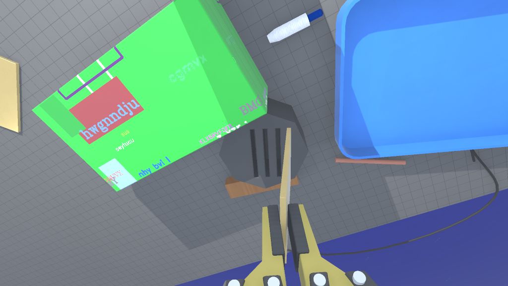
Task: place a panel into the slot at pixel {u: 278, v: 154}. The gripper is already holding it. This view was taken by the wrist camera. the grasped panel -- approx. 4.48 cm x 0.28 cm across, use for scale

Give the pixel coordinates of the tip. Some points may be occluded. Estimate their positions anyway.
[288, 155]

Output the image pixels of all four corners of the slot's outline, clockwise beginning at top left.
[275, 128], [279, 128], [281, 176], [277, 176]

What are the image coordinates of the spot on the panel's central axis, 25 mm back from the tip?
[287, 175]

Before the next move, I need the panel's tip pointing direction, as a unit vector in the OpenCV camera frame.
[0.16, -0.48, 0.86]

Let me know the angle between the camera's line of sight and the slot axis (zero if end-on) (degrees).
31.3

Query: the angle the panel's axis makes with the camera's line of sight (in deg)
31.5

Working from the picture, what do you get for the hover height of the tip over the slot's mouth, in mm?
15

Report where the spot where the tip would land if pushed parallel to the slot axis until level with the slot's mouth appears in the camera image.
[287, 145]

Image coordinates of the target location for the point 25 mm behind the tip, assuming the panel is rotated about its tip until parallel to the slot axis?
[291, 175]

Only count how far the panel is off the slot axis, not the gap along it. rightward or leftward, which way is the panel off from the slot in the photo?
rightward

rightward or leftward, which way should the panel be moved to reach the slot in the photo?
leftward

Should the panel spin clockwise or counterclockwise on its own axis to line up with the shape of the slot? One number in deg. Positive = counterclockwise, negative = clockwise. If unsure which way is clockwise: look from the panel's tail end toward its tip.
+0.7

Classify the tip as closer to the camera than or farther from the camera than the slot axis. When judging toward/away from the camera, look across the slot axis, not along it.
closer

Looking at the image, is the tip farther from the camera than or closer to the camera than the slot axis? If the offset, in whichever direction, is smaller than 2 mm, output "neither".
closer

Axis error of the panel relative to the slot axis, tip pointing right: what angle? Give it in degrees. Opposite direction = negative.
+5.8

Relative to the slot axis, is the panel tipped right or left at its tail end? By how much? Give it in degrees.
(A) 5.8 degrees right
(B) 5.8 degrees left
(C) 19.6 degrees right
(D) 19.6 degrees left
B

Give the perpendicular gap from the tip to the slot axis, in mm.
11

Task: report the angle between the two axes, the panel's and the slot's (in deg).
5.9
